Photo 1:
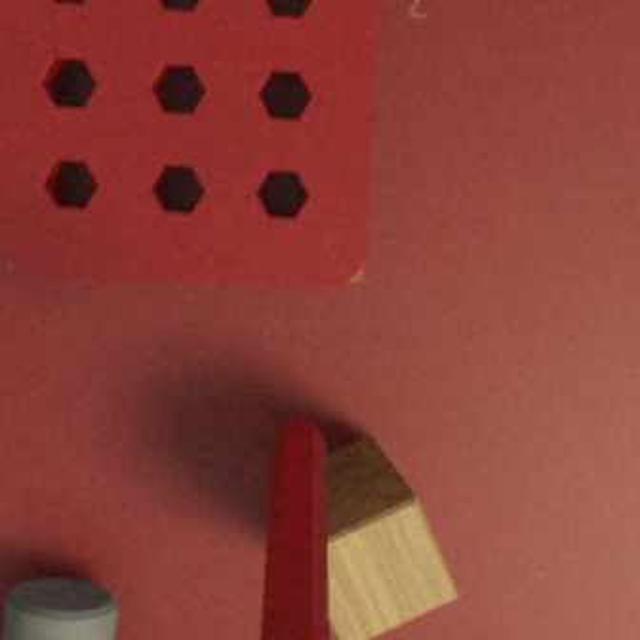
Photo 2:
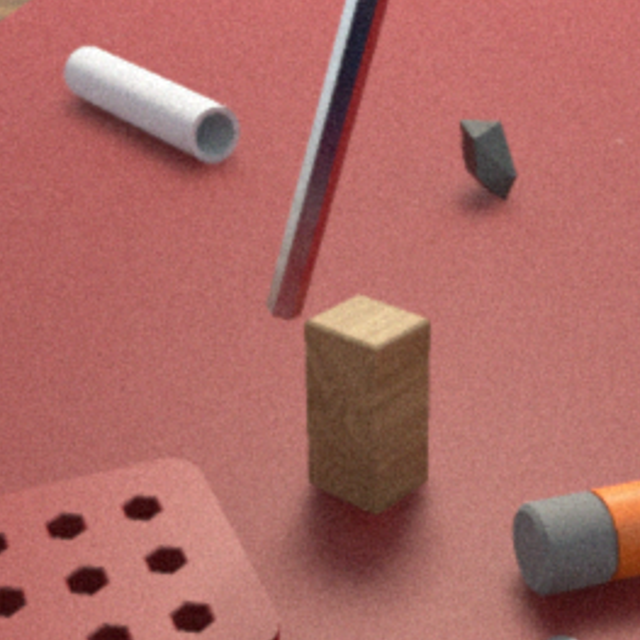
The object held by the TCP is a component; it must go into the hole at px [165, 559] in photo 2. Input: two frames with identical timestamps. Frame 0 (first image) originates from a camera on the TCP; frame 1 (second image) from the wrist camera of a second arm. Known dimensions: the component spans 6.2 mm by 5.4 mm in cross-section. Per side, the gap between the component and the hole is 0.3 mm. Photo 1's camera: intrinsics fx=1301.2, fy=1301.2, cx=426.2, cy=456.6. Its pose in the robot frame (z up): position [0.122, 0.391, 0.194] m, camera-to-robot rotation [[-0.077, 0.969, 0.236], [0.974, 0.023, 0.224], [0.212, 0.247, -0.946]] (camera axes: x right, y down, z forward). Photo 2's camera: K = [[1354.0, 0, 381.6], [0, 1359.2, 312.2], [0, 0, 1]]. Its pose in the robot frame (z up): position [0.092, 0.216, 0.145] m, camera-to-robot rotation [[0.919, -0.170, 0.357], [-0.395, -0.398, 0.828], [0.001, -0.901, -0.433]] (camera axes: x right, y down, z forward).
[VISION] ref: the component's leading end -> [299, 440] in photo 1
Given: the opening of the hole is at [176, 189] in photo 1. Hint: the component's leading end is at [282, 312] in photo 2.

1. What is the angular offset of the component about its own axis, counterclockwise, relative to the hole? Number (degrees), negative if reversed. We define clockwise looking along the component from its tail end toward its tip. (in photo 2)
1.4
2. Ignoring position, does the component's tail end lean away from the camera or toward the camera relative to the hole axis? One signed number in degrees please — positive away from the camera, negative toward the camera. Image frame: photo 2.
3.8
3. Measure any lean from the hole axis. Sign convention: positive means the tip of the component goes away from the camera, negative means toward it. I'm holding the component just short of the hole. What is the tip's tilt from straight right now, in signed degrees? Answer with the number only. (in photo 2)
-3.8
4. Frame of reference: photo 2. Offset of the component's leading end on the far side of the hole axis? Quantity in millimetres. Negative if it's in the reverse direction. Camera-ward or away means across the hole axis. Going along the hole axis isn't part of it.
24
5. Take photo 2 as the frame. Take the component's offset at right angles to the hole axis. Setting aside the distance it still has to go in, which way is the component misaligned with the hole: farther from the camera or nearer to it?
Farther
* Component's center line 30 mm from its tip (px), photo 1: [296, 582]
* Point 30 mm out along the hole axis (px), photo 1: [154, 202]
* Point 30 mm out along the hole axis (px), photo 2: [158, 408]
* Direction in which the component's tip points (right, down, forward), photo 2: [-0.27, 0.87, 0.42]
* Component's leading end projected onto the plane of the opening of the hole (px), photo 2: [281, 463]
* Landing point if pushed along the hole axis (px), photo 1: [297, 387]
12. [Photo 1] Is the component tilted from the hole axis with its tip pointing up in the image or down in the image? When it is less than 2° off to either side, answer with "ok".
Up
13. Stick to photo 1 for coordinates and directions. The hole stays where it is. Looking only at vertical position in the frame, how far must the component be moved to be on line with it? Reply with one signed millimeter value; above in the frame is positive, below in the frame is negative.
+27 mm
